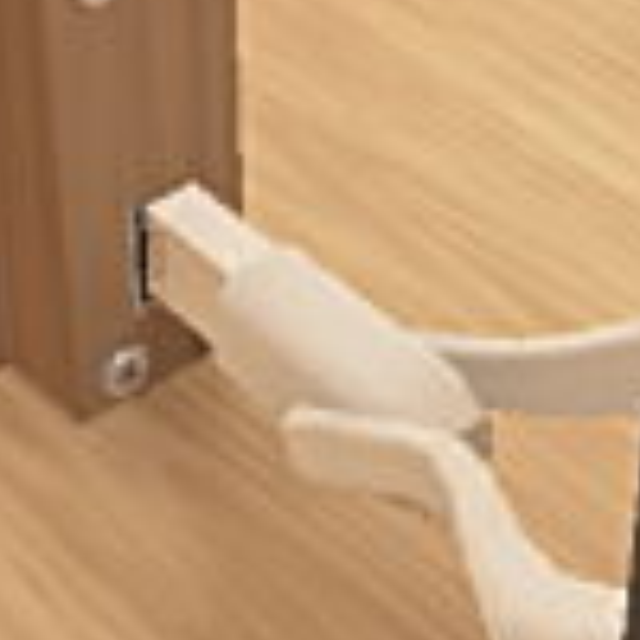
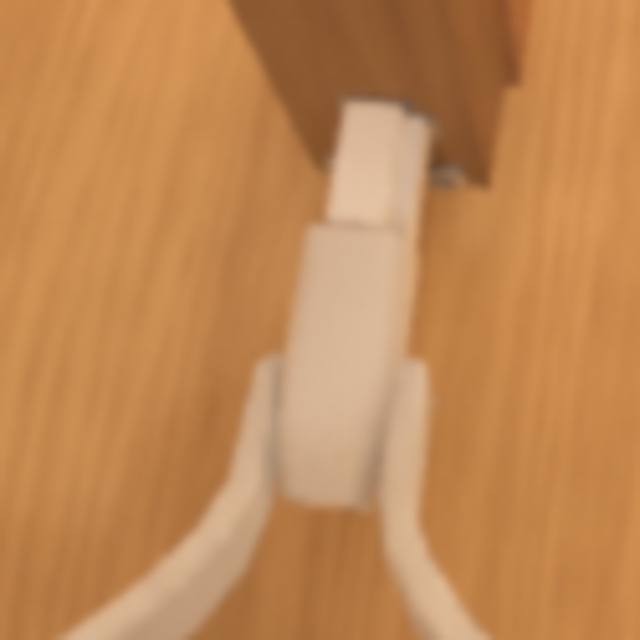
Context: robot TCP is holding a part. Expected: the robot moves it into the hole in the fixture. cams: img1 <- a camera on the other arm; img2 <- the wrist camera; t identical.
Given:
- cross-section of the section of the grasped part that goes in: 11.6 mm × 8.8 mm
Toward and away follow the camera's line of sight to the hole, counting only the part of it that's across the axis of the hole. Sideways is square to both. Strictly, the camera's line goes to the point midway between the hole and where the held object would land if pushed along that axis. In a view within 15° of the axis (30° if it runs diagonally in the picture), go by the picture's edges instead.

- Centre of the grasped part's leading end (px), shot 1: (168, 235)
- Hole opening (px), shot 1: (163, 247)
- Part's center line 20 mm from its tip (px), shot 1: (285, 329)
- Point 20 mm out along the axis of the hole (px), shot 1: (279, 333)
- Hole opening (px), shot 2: (383, 122)
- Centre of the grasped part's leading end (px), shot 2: (383, 120)
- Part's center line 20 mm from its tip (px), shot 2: (357, 281)
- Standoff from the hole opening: 0.5 mm
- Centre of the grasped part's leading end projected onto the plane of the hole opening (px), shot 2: (384, 116)
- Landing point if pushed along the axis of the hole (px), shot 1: (165, 233)

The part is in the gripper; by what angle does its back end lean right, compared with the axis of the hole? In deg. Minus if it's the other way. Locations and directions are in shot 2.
1

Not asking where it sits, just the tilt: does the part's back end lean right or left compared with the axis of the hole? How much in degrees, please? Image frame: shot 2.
1 degree right

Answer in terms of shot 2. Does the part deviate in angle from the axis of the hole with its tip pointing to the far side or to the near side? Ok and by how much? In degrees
4 degrees to the near side

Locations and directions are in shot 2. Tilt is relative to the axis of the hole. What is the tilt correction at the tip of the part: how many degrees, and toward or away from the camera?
4° away from the camera
